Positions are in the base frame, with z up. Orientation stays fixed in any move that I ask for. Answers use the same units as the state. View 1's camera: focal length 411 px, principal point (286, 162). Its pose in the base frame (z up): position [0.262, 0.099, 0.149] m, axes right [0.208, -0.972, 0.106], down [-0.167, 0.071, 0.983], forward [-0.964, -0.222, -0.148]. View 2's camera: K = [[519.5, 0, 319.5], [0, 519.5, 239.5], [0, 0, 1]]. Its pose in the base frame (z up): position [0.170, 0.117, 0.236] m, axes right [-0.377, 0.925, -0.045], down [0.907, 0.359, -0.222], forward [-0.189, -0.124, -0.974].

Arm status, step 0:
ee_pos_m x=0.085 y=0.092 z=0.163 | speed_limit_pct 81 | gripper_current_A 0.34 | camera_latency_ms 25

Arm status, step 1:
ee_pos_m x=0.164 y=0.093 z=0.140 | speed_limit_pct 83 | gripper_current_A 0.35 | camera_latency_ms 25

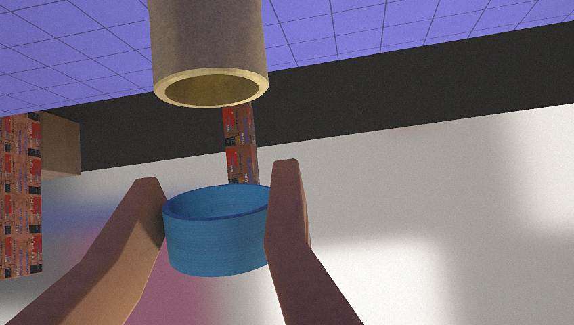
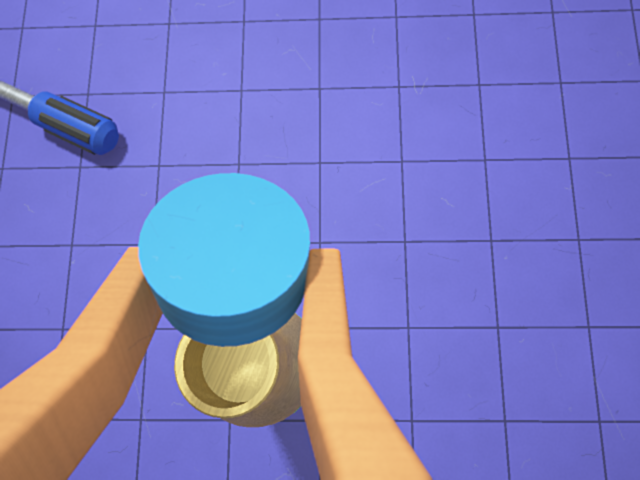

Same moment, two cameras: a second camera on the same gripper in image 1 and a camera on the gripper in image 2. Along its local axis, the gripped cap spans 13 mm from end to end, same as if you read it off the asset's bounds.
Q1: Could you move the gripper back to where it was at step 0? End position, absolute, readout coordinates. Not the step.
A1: x=0.085 y=0.092 z=0.163
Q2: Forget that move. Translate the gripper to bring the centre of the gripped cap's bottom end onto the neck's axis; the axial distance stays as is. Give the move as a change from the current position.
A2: x=0.016 y=0.001 z=0.000
